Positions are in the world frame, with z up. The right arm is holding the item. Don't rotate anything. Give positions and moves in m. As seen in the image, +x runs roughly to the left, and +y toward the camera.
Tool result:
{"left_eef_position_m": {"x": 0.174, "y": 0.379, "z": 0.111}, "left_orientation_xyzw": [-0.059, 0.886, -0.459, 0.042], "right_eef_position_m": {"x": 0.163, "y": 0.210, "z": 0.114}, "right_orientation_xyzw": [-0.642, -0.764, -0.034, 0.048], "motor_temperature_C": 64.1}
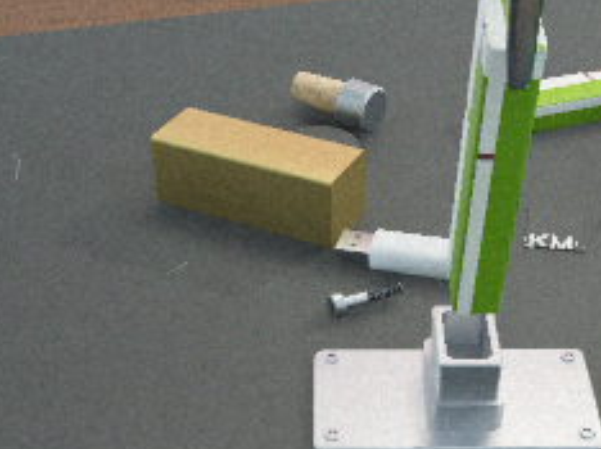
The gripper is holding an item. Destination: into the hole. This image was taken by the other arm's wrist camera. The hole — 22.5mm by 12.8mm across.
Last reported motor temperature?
64.1 C

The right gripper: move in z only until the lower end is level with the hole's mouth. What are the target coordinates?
{"x": 0.163, "y": 0.210, "z": 0.090}
